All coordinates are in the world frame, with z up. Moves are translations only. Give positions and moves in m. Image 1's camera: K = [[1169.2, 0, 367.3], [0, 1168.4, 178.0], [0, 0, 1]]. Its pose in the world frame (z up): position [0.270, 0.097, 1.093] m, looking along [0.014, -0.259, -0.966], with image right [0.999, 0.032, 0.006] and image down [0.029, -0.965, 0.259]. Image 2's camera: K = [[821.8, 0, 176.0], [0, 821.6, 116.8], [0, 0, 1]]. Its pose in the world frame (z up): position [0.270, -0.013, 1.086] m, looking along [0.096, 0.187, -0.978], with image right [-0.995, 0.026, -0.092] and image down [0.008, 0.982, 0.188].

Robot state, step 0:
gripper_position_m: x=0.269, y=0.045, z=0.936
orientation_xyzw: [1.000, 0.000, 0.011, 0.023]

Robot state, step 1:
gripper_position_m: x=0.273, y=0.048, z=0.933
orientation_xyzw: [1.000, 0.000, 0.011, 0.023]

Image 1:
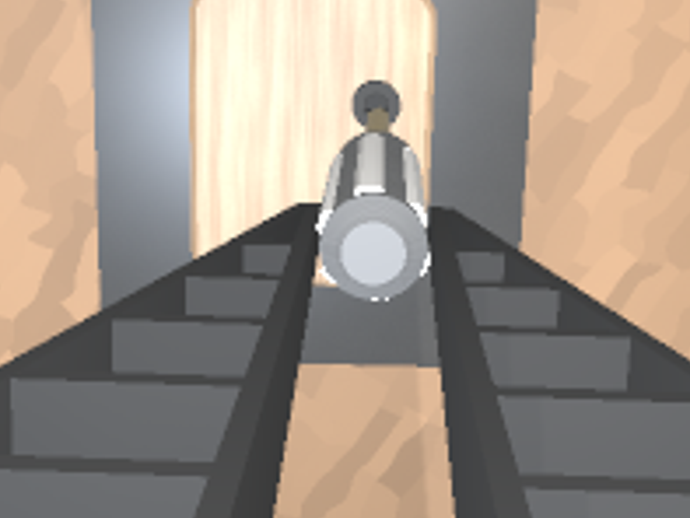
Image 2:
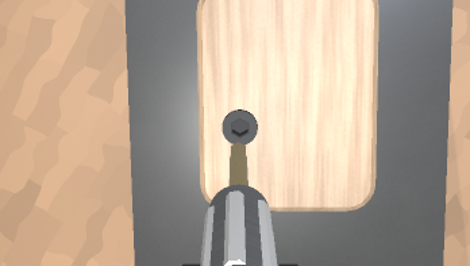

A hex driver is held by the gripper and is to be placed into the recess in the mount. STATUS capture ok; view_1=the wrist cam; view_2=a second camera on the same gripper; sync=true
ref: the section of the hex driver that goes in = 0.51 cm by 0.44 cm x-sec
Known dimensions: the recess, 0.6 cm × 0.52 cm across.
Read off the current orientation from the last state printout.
[1.000, 0.000, 0.011, 0.023]
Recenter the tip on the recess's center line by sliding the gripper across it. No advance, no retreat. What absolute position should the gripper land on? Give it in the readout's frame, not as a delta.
x=0.273, y=0.046, z=0.933
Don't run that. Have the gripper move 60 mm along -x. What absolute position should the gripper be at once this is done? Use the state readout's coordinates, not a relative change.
x=0.213, y=0.048, z=0.933
